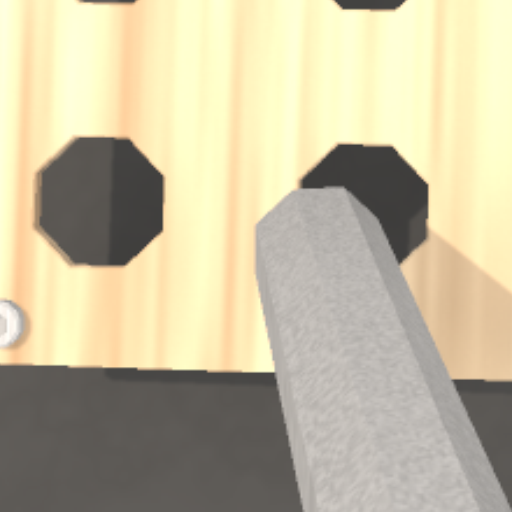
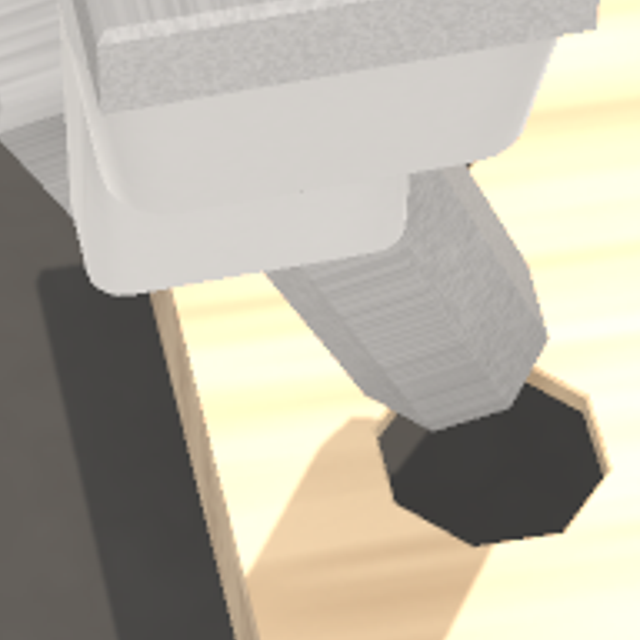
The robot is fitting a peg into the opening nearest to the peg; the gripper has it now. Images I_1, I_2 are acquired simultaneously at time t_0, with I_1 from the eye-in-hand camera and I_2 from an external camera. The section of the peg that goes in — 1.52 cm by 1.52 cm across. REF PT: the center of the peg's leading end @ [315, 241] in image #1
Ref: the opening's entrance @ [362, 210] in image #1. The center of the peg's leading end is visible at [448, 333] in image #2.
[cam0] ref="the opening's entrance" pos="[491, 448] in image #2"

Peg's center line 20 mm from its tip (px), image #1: [342, 324]
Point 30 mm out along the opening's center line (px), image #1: [335, 236]
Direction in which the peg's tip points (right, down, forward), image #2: [0.27, 0.29, 0.92]
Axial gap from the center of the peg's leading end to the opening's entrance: 10 mm
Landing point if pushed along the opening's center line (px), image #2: [439, 405]
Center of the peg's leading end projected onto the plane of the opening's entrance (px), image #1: [325, 232]
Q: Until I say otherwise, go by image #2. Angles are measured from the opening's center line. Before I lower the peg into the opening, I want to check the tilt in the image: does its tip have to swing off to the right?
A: No
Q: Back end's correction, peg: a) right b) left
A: a
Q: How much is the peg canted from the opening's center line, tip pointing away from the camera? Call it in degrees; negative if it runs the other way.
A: 23
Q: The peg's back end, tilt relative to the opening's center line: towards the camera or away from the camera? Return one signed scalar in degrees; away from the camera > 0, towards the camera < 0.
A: -23
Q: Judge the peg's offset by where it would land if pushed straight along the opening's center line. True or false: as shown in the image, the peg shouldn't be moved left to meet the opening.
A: True
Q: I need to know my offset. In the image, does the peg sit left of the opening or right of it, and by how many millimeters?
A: Left of it, 5 mm
